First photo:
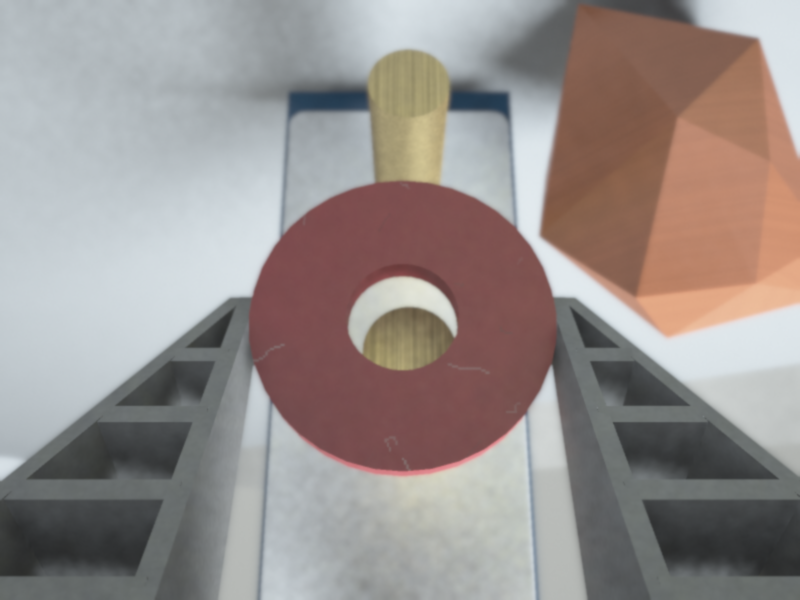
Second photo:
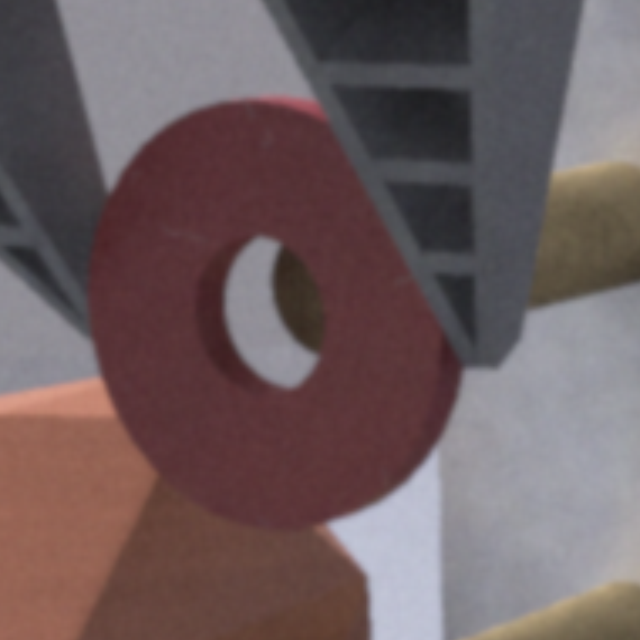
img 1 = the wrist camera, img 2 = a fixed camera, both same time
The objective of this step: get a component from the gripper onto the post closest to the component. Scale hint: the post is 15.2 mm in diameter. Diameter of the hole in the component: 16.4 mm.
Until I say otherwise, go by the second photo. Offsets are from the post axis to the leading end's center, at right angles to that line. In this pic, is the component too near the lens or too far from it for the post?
Too near
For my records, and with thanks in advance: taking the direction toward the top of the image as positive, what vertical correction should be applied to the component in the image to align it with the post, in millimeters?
+1 mm
